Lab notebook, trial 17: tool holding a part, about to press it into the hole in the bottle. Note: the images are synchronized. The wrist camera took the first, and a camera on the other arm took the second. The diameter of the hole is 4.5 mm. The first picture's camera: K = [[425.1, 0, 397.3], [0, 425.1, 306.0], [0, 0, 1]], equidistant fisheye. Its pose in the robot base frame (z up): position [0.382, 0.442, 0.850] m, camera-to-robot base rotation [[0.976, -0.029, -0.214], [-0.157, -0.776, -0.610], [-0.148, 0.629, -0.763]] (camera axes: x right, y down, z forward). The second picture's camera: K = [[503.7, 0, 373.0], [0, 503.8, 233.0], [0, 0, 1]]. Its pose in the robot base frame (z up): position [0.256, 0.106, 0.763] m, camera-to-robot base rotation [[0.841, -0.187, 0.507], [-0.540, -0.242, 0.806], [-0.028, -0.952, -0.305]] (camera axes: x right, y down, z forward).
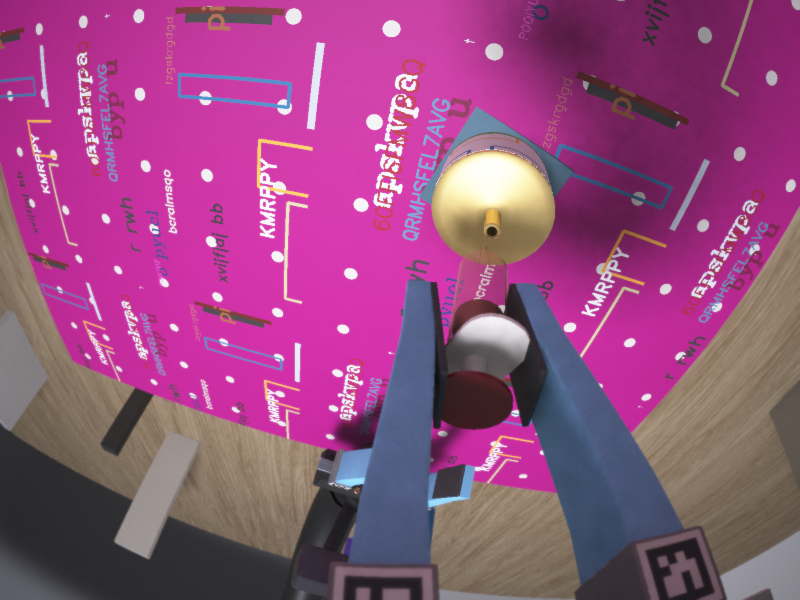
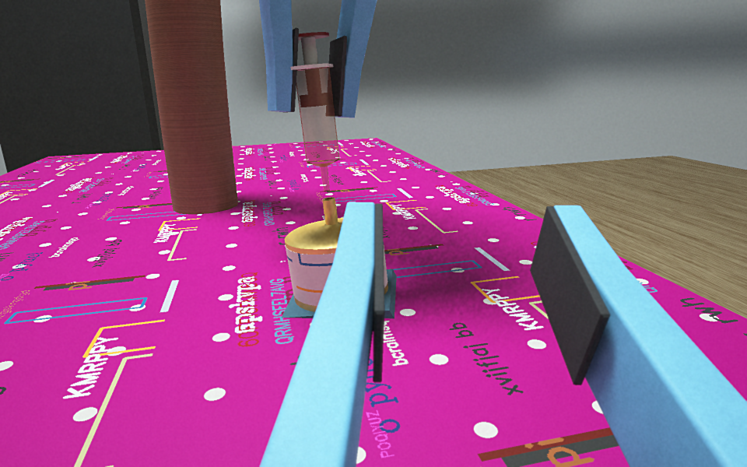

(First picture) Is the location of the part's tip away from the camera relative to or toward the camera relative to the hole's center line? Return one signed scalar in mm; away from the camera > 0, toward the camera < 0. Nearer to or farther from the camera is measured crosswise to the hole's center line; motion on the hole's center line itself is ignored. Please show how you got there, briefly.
The first picture: tip at (484, 249), hole at (491, 231)
The second picture: tip at (326, 190), hole at (328, 198)
Let g be the gap along the axis, d the offset away from the first picture's camera, and s the offset to the right in the first picture
s ≈ -2.3 mm
In the first picture it looks 7.6 mm out along the axis: 0.44 g + 0.9 d + 0.01 s = 7.6
In the second picture it looks 4.4 mm out along the axis: 0.98 g - 0.21 d + 0.07 s = 4.4
Solving: g = 5.9 mm, d = 5.6 mm
Answer: 5.6
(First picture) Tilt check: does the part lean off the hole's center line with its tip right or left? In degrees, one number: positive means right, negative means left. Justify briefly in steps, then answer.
Tip at (484, 249)
50 mm back along its center line: (478, 327)
If it were straight, that would be at (476, 327)
The difference has a component of 2.5 px right
At about 3.19 px/mm, that's 2.5 / 3.19 = 0.8 mm
Its rear end leans asin(0.8 / 50) = 1° that way, so its tip points left
Answer: -1
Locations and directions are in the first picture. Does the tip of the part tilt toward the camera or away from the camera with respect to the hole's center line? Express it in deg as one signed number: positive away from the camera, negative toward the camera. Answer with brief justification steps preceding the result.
Tip at (484, 249)
50 mm back along its center line: (478, 327)
If it were straight, that would be at (476, 327)
The difference has a component of 0.2 px away from the camera
At about 2.48 px/mm, that's 0.2 / 2.48 = 0.1 mm
Its rear end leans asin(0.1 / 50) = 0° that way
Answer: 0
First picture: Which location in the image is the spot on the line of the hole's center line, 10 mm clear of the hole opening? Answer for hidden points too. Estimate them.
(491, 242)
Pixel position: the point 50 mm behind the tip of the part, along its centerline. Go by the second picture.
(315, 98)
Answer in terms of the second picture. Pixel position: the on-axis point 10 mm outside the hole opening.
(326, 181)
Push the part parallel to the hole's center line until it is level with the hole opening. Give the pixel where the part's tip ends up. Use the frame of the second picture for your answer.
(328, 201)
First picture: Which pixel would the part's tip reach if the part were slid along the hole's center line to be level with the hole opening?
(485, 242)
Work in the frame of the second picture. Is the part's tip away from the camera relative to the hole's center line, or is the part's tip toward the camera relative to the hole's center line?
toward
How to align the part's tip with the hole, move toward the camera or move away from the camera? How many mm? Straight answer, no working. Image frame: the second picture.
away, 6.1 mm
